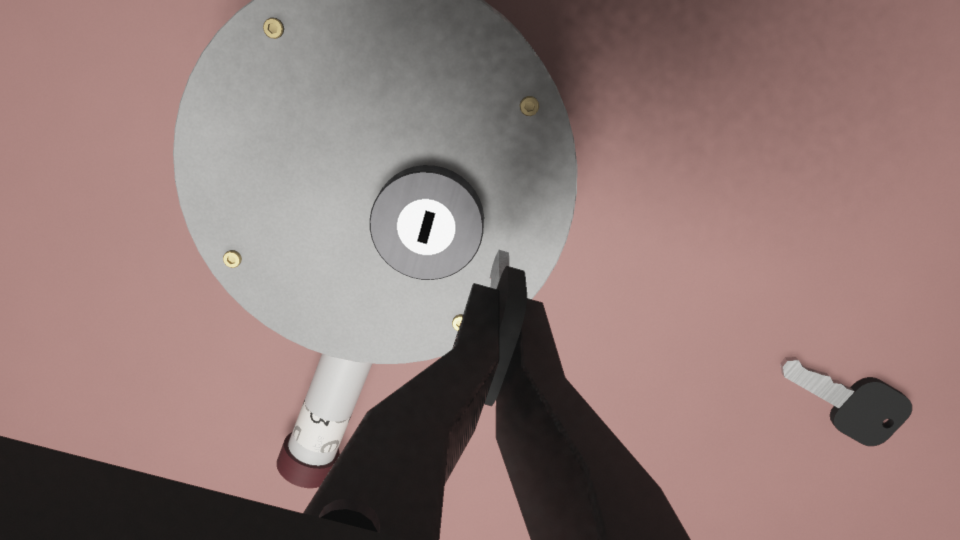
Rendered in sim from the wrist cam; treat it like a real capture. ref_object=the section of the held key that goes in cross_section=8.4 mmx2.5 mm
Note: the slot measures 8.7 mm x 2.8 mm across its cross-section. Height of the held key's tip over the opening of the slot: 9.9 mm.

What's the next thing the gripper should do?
Move the held key 18.8 mm left and 2.7 mm closer to the camera. Then push it straight in.
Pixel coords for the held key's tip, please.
(498, 262)
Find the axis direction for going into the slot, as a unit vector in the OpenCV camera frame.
[0.03, -0.35, 0.93]
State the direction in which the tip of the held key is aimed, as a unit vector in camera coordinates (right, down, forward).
[0.03, -0.35, 0.93]
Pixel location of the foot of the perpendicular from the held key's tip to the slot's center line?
(422, 240)
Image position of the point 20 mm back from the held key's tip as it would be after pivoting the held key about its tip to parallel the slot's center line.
(498, 295)
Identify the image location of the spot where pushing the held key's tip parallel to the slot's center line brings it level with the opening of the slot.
(498, 249)
